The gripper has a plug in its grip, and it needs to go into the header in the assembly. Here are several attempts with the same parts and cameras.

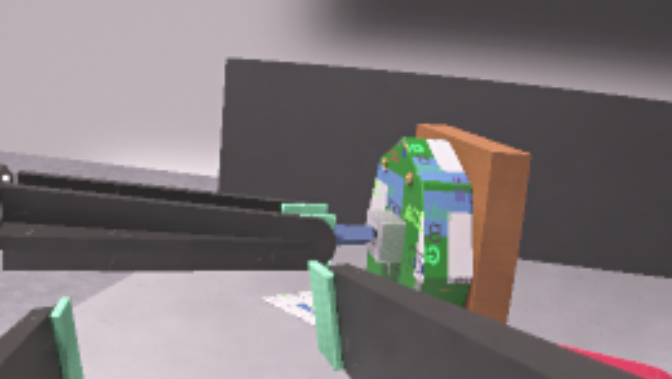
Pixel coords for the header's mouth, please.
[372, 235]
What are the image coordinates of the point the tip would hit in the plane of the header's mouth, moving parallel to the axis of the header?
[372, 235]

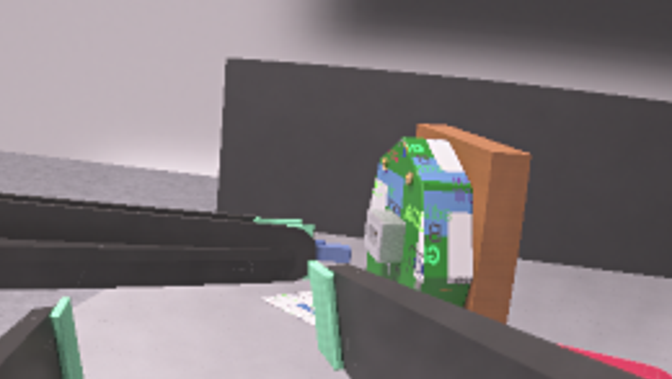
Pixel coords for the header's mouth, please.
[372, 235]
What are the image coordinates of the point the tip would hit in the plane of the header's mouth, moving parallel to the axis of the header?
[381, 255]

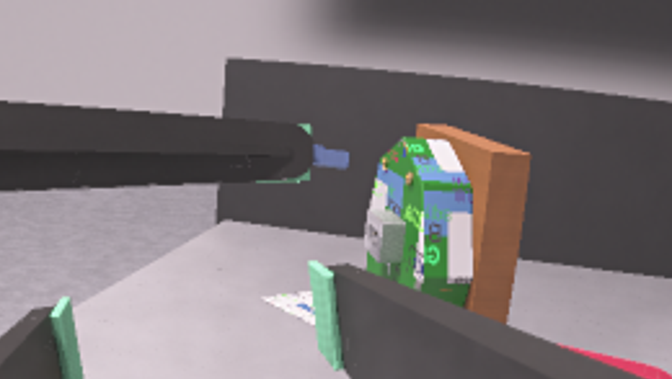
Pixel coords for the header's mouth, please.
[372, 235]
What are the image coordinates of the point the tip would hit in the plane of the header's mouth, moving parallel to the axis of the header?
[388, 163]

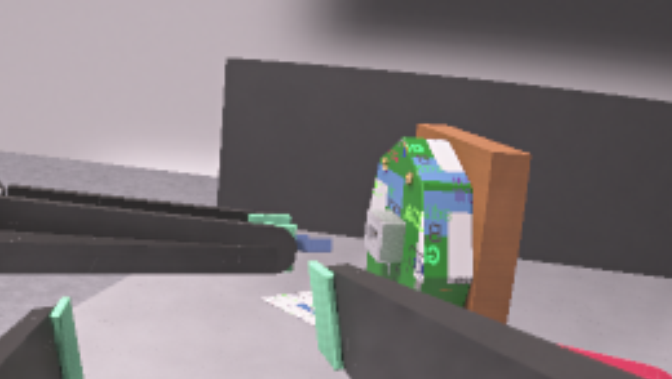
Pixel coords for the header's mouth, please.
[372, 235]
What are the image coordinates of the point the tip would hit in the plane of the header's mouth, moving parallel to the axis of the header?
[354, 247]

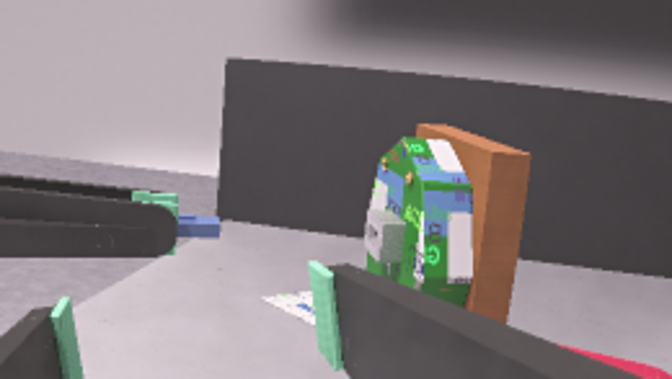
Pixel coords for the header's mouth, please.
[372, 235]
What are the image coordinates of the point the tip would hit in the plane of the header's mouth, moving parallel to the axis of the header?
[372, 235]

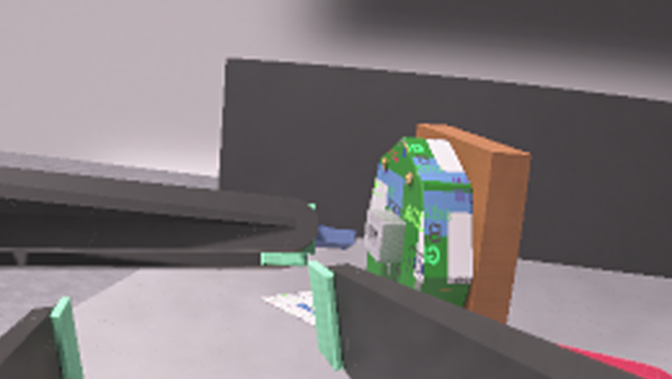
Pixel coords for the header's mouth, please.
[372, 235]
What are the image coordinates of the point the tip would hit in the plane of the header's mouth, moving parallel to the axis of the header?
[372, 241]

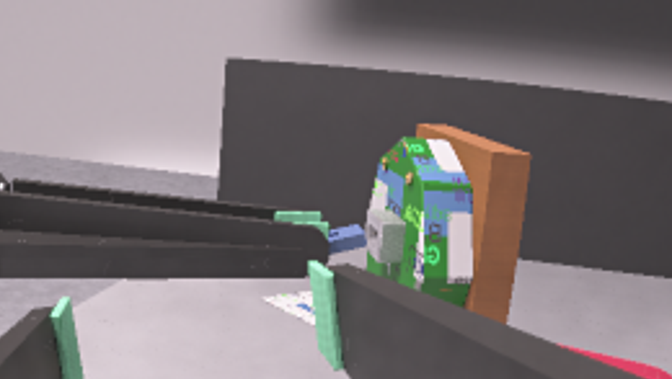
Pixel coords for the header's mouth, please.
[372, 235]
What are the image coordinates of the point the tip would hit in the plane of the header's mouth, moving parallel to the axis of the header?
[372, 235]
